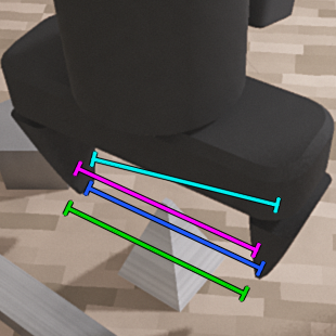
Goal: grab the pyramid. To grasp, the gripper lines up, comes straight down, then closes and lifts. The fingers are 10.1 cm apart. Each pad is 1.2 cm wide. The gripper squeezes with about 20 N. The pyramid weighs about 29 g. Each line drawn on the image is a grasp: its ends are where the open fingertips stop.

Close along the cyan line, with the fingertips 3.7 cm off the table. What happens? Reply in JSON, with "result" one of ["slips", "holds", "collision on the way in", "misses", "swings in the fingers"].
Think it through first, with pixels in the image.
Open fingertips: (93, 159) and (277, 205)
Way in: clear.
Between the pads: nothing. They close 1.3 cm to the side of it.
Answer: {"result": "misses"}
